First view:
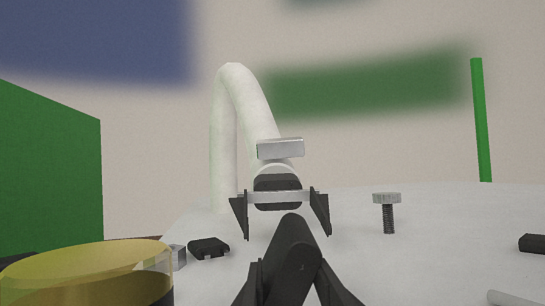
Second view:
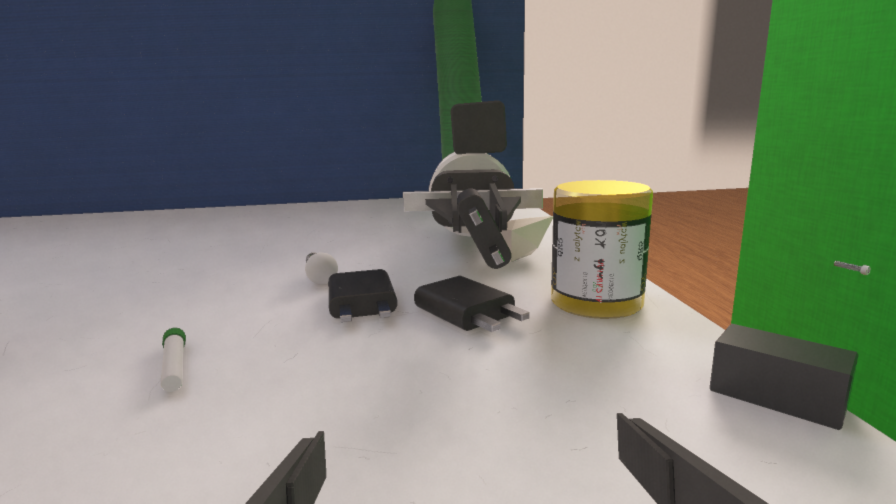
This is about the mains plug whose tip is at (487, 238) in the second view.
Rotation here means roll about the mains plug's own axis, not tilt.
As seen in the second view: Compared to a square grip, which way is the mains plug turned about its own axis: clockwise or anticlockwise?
anticlockwise
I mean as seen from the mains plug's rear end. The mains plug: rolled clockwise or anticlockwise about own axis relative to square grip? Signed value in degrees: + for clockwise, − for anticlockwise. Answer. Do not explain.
27
